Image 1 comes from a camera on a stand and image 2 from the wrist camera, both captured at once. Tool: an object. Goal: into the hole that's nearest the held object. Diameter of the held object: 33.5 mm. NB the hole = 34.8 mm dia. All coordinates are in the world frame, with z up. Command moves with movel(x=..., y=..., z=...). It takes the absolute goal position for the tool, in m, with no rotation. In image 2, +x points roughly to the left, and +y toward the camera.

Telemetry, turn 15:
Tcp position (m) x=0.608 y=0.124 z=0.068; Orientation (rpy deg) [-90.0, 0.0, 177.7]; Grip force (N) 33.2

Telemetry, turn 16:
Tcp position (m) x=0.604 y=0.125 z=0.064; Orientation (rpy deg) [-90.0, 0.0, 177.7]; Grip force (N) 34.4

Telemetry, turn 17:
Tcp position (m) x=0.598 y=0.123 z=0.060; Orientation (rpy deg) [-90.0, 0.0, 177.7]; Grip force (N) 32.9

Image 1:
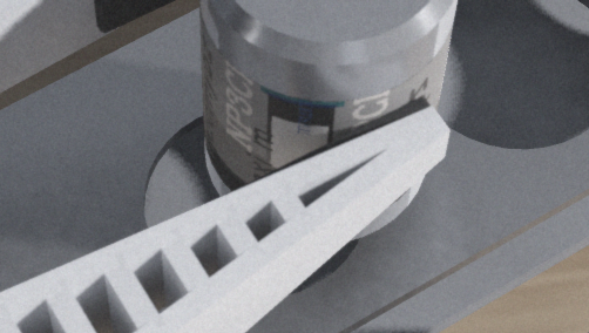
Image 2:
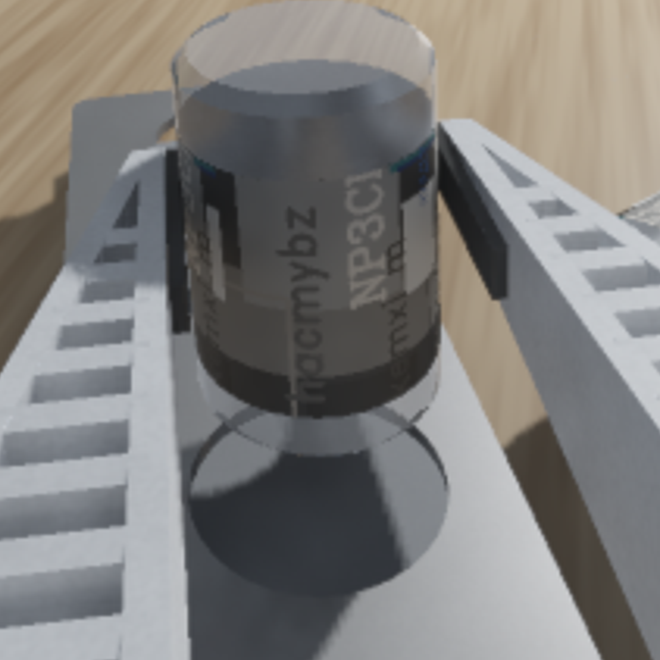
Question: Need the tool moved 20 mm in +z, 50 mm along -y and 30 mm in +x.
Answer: movel(x=0.628, y=0.073, z=0.080)

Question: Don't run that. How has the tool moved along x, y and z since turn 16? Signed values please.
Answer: x=-0.006 y=-0.002 z=-0.004
